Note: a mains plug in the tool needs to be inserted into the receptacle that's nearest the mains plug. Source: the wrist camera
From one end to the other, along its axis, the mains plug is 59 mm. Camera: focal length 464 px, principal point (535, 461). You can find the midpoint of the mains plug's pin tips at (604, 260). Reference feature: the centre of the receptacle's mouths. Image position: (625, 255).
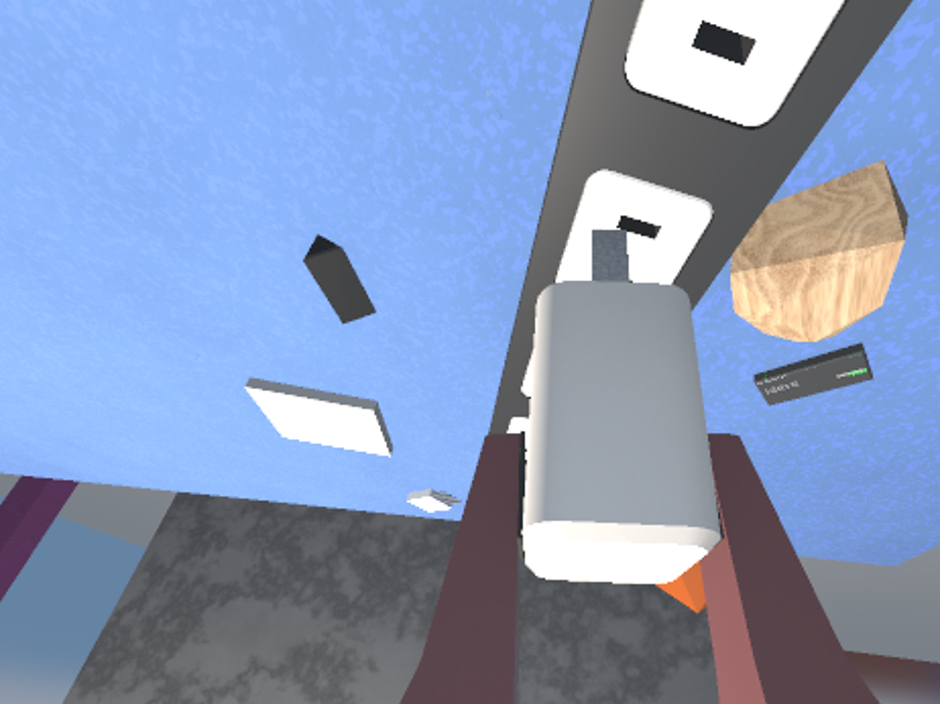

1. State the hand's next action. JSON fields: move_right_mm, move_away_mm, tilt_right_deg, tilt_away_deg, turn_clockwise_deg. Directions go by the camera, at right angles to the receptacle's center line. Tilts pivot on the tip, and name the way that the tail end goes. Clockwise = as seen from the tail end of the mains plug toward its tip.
{"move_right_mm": 4.0, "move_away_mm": -0.2, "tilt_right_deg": -6, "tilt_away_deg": -2, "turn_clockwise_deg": 12}

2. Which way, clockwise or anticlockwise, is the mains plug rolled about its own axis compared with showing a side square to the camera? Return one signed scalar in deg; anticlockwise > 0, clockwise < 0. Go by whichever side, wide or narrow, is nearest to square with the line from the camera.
-8

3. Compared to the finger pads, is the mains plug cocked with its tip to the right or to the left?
right
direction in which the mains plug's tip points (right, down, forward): [0.05, -0.90, 0.44]
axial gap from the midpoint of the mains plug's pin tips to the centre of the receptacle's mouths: 1.5 mm
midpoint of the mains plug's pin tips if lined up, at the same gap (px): (625, 260)
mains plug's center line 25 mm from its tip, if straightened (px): (592, 362)
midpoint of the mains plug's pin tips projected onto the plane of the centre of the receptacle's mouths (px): (604, 255)
